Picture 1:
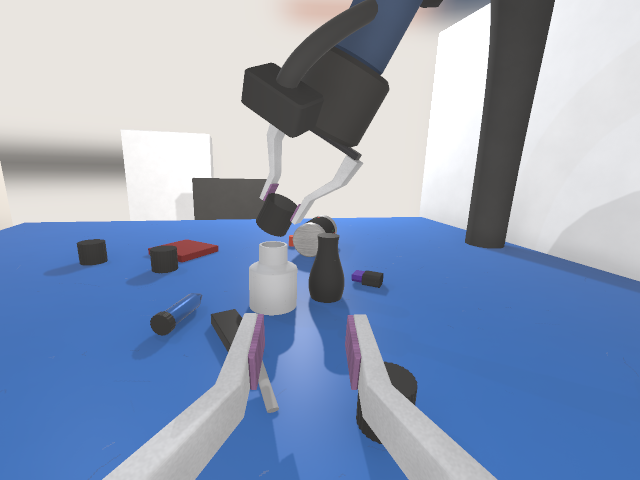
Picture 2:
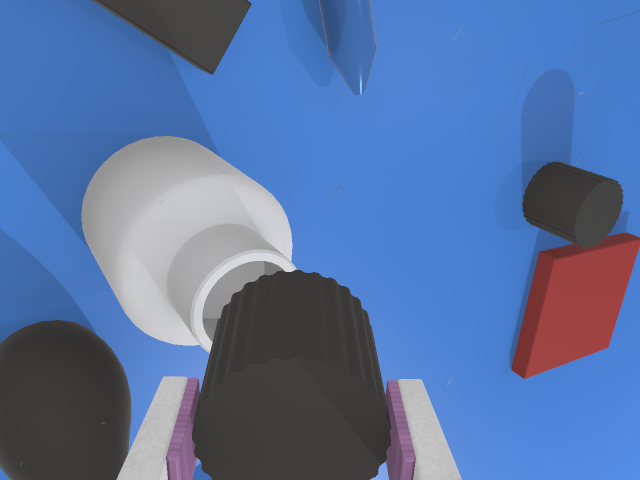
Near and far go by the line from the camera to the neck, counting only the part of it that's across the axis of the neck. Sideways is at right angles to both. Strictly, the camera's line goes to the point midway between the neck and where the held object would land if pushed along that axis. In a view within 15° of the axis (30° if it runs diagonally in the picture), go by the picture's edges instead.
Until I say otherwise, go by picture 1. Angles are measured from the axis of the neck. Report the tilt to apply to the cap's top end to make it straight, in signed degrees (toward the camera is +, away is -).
-17°
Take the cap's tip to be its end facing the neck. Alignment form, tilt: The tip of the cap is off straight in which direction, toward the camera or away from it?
The tip is off straight by 17° away from the camera.
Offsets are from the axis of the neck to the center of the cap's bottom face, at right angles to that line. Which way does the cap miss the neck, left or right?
left
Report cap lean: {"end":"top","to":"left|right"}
{"end":"top","to":"right"}
